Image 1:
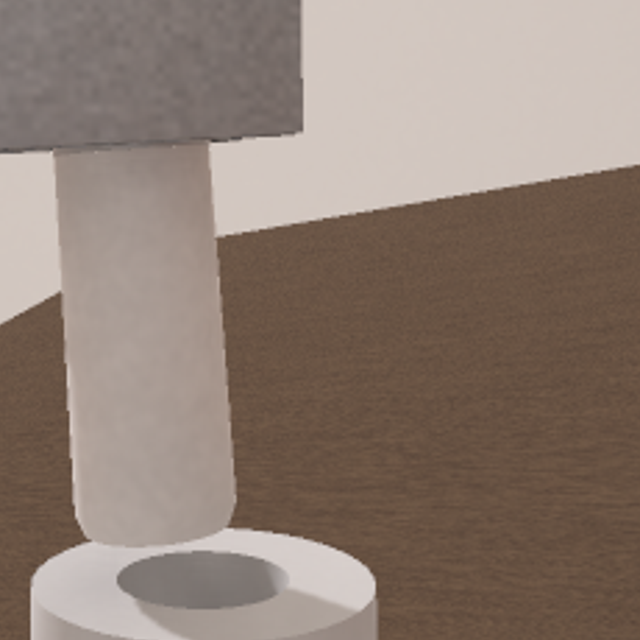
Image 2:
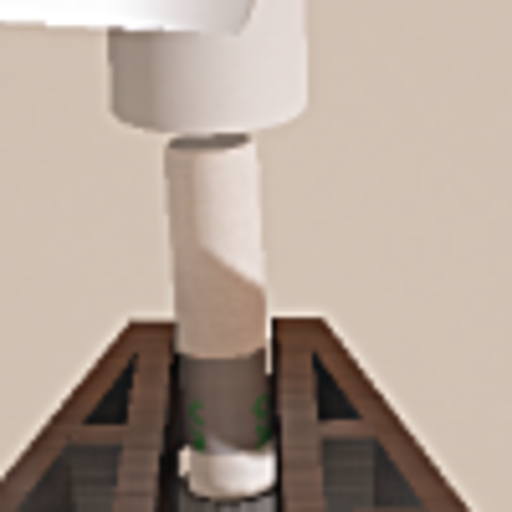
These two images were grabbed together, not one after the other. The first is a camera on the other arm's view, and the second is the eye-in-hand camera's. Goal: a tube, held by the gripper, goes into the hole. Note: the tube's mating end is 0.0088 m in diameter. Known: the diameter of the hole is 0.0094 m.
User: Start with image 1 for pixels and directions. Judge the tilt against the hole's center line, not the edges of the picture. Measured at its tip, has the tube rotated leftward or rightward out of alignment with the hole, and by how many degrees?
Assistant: Rightward, 4°
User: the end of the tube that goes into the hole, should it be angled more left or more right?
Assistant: left
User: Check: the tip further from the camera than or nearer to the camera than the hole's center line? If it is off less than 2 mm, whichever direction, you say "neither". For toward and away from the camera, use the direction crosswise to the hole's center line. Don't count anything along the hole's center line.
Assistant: neither
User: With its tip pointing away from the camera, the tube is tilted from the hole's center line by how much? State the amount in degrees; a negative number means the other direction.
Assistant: -1
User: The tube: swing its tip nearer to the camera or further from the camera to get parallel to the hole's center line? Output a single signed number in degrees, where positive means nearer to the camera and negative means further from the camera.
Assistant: -1
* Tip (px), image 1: [157, 525]
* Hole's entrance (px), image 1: [203, 578]
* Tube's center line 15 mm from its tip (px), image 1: [137, 244]
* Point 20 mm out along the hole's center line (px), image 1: [200, 203]
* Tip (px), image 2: [209, 141]
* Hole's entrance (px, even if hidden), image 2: [208, 104]
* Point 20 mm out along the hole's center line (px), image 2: [214, 299]
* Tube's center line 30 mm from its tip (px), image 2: [228, 434]
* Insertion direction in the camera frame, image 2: [-0.01, -0.92, -0.40]
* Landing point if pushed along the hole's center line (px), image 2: [208, 112]
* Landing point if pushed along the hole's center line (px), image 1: [157, 580]
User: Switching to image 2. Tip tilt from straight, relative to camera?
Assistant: 4° away from the camera.
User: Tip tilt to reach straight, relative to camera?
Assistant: 4° toward the camera.
